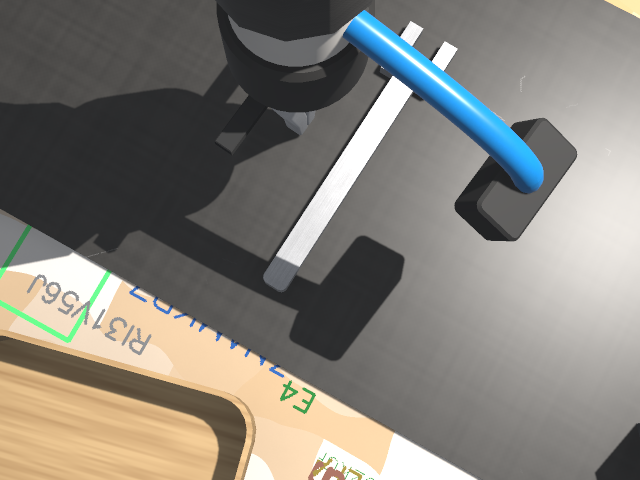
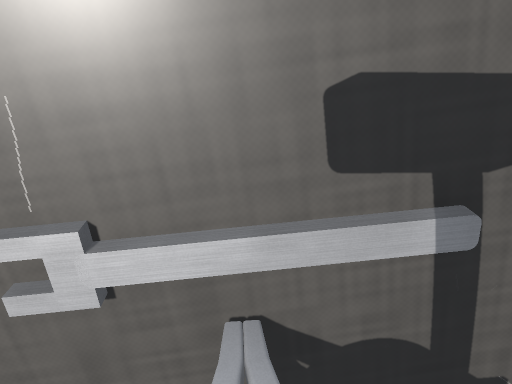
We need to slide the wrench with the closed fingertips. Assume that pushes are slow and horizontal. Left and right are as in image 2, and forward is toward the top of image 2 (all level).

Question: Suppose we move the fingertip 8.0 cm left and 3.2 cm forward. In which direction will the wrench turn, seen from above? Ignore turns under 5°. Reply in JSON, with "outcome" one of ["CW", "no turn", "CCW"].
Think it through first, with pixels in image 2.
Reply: The push goes from [243, 331] to [25, 274].
In image 2, it goes mostly left.
The center of mass is at [218, 252].
The push's line passes below the center of mass.
Pushing left, below the center of mass, turns it clockwise.
Answer: {"outcome": "CW"}

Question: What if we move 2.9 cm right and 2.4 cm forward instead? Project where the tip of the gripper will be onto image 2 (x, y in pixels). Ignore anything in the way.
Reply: [315, 280]

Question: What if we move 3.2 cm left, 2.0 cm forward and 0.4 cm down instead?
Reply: [160, 287]

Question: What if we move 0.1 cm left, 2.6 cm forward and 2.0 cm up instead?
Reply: [239, 315]

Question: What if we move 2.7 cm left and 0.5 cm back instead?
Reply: [178, 344]

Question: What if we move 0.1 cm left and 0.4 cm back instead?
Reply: [241, 339]
